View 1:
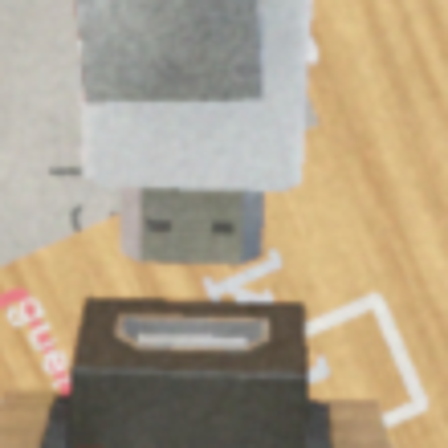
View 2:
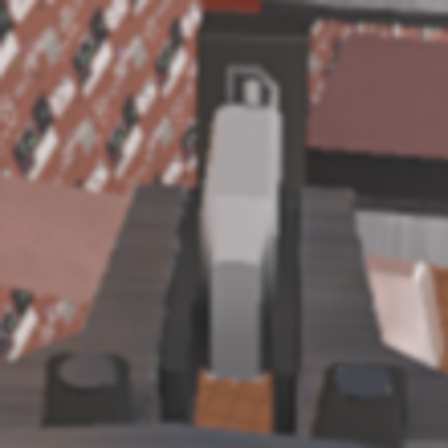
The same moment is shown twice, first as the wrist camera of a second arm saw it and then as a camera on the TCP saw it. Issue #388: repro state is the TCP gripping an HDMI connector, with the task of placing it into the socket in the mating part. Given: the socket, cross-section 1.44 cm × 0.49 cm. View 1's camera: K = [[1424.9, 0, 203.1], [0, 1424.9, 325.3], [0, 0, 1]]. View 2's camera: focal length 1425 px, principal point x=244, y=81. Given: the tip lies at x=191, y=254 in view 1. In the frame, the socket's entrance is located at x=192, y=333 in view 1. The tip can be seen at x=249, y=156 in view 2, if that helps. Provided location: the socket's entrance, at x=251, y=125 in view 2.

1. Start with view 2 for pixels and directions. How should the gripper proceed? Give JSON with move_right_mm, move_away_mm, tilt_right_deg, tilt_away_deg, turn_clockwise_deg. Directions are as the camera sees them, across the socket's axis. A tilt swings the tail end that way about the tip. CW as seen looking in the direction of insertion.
{"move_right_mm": 0.0, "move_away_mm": -0.1, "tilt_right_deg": 0, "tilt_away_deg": 0, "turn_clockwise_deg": 0}
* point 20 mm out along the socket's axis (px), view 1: x=194, y=156
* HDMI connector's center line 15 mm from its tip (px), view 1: x=193, y=114
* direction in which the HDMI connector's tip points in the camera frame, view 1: [-0.01, 0.84, 0.54]
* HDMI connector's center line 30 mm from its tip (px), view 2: x=239, y=277
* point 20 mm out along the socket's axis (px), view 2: x=246, y=193
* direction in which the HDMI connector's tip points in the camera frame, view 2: [0.04, -0.36, 0.93]
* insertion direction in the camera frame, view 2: [0.04, -0.36, 0.93]
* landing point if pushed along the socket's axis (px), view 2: x=251, y=126
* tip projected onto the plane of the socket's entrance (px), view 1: x=190, y=333
